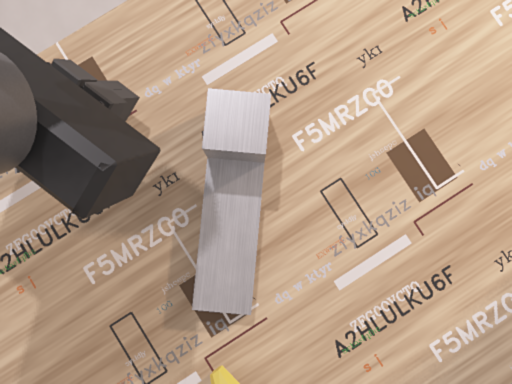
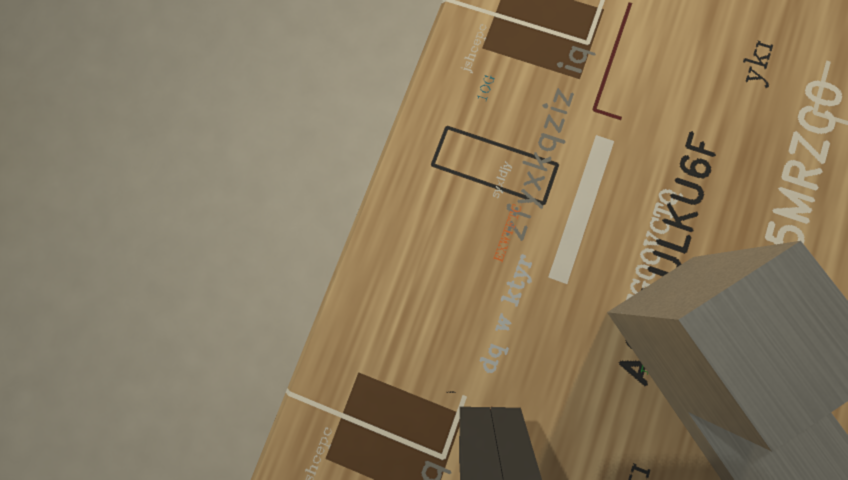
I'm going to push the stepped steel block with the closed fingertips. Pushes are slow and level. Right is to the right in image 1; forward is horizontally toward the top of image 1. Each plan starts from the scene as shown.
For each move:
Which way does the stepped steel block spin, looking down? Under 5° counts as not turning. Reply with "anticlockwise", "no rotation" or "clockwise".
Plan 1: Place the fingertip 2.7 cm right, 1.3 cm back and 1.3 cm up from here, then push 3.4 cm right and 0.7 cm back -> clockwise
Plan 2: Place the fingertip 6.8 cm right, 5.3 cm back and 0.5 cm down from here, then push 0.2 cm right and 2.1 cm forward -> no rotation
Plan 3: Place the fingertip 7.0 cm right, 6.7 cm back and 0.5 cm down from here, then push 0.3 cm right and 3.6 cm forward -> no rotation
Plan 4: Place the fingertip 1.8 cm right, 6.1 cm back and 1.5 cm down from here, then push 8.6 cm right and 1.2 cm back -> anticlockwise
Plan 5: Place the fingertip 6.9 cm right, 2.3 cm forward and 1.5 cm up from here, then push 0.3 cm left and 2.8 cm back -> no rotation
